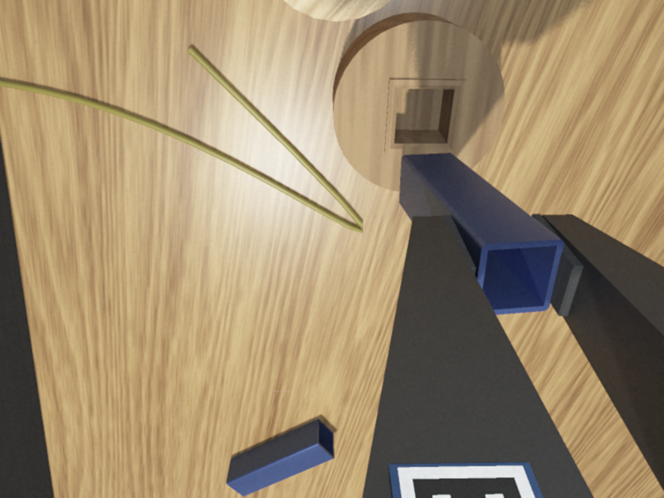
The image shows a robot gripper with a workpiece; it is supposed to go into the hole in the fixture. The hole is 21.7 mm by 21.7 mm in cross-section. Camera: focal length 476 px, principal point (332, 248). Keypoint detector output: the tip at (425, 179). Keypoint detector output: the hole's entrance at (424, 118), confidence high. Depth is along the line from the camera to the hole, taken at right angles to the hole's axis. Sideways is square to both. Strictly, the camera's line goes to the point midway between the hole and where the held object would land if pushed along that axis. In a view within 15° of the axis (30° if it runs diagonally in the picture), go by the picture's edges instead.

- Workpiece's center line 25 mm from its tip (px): (446, 202)
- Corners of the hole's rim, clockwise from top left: (398, 89), (455, 90), (448, 145), (394, 145)
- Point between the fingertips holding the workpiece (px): (486, 236)
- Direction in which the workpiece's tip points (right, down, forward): [-0.11, -0.44, 0.89]
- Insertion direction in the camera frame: [-0.01, -0.52, 0.85]
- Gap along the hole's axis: 16.0 mm
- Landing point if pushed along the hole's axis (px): (418, 163)
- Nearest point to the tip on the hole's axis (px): (431, 131)
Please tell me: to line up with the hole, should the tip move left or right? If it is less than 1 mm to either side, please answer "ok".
Right
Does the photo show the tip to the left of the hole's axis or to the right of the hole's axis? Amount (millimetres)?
9.9 mm left
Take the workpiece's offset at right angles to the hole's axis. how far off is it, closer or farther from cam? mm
farther, 16.0 mm
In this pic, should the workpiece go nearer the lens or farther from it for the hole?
Nearer
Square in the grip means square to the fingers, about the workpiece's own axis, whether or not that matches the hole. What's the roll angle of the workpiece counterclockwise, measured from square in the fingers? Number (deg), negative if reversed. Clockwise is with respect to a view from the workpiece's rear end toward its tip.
0
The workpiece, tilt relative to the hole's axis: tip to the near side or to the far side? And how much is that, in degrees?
1° to the far side
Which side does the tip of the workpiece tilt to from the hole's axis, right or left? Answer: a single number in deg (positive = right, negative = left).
-8
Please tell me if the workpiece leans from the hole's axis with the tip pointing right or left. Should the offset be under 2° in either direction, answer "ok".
Left
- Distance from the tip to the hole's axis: 18.8 mm
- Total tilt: 8°
